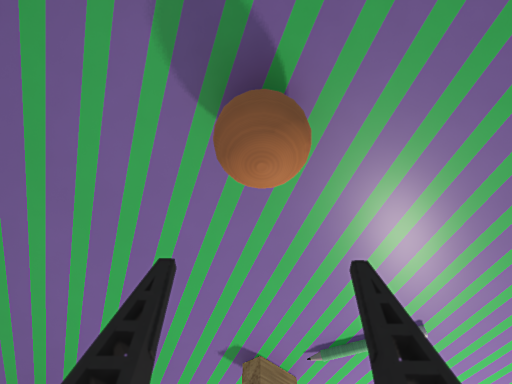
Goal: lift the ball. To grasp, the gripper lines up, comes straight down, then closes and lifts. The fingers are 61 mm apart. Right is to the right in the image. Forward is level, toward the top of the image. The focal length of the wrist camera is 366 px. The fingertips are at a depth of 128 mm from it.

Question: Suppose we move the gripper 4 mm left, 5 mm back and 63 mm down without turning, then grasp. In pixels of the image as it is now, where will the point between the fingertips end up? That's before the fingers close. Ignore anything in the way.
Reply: [256, 171]

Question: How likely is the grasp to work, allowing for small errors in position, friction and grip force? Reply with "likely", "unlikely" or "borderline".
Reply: borderline
